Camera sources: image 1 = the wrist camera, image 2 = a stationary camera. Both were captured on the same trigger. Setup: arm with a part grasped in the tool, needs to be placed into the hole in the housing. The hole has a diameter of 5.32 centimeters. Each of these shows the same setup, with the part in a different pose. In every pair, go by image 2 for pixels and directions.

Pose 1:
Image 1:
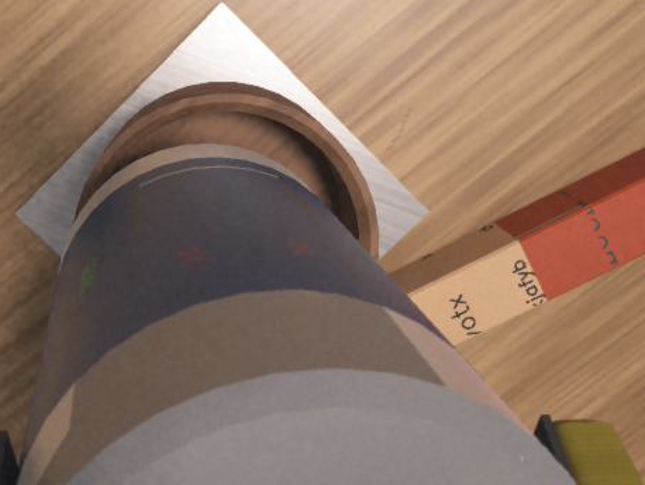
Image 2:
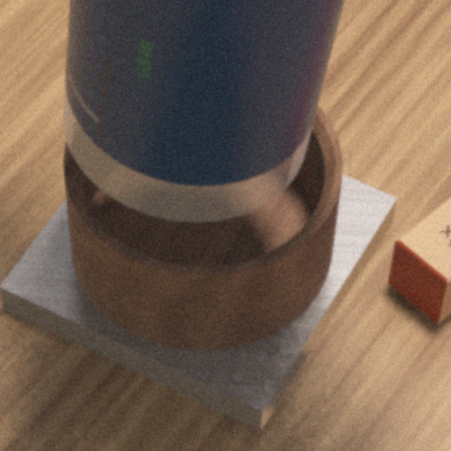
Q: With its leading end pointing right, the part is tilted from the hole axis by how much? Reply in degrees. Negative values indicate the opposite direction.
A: -6
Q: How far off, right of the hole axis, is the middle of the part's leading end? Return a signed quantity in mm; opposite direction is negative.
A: -4
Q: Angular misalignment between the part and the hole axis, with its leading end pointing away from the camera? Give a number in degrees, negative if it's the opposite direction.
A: +1
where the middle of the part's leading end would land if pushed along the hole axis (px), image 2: [185, 173]
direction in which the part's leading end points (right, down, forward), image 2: [-0.12, 0.47, 0.87]

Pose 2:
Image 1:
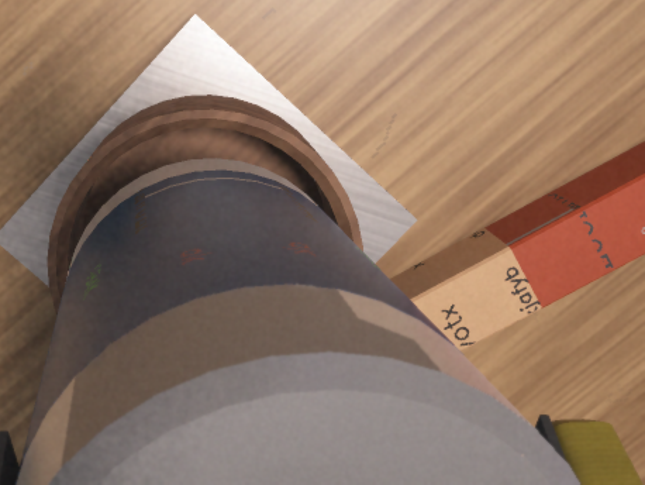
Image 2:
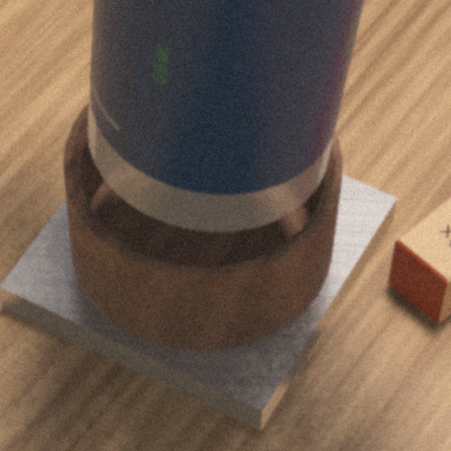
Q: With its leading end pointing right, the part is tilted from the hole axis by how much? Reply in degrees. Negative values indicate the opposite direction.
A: -4
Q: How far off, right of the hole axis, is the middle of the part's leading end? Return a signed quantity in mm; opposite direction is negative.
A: +1
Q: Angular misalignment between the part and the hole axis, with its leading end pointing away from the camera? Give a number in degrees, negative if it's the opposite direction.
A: -1
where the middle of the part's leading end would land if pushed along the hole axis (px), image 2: [208, 170]
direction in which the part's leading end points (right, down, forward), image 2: [-0.09, 0.51, 0.86]

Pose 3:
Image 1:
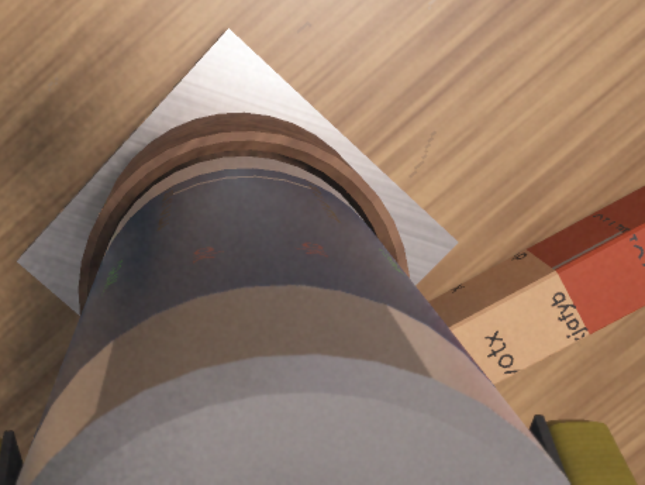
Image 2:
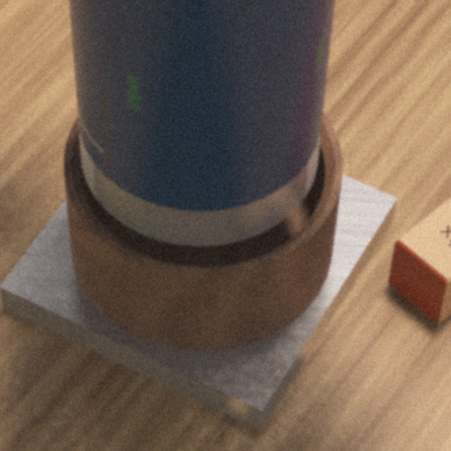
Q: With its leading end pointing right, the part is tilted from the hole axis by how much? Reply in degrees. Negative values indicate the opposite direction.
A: 0
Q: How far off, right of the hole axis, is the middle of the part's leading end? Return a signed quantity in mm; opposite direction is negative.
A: -1
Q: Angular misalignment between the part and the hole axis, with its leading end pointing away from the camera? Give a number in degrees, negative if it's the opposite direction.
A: 0
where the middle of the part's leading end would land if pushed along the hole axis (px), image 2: [199, 159]
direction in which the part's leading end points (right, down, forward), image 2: [-0.02, 0.49, 0.87]
